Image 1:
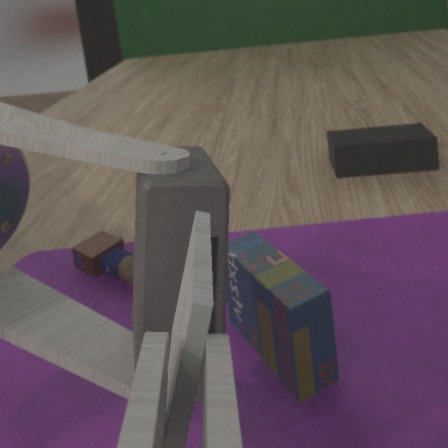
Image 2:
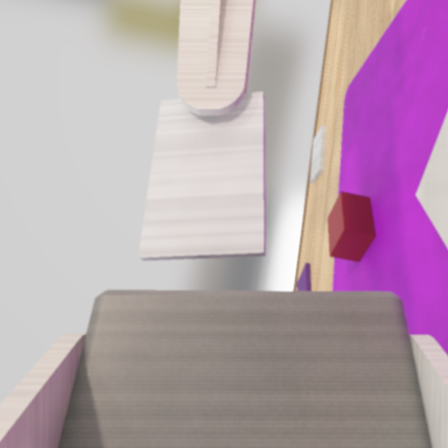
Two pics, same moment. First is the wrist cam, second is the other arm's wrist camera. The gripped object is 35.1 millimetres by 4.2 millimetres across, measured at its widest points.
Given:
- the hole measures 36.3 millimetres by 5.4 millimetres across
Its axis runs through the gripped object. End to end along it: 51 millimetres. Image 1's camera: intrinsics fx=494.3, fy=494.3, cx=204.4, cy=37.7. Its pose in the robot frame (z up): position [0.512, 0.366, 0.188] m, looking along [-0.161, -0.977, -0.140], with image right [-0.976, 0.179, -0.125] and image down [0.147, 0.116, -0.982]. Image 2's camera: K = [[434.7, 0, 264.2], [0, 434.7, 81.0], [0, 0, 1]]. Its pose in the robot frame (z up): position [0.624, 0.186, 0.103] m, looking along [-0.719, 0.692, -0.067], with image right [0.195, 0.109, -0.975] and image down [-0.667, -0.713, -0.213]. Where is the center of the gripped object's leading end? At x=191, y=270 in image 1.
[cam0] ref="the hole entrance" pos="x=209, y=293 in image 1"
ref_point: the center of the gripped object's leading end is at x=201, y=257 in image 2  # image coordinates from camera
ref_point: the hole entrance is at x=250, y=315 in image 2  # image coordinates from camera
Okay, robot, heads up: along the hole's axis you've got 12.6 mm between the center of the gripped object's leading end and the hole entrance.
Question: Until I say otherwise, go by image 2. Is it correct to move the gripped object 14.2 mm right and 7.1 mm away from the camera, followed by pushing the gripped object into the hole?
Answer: No. Tilt the gripped object's back end 9° away from the camera, pivoting on its leading end. Roll it 10° counterclockwise, as seen from its back end. Then make that move, and push it straight in.

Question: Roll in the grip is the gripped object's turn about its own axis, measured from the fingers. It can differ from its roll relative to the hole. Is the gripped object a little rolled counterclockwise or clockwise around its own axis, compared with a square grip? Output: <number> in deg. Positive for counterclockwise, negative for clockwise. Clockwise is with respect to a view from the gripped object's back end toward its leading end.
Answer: -9
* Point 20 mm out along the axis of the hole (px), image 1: x=221, y=330
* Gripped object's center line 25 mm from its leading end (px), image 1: x=188, y=318
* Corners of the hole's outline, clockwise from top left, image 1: x=202, y=237, x=218, y=236, x=215, y=349, x=199, y=351
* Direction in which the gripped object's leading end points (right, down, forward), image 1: [0.00, 0.01, 1.00]
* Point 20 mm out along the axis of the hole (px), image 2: x=252, y=242
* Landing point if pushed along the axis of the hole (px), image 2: x=197, y=306
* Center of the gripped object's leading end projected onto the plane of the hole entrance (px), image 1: x=185, y=252

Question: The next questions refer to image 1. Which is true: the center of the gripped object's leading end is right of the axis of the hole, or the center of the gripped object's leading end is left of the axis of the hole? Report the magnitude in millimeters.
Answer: Left, 3.1 mm
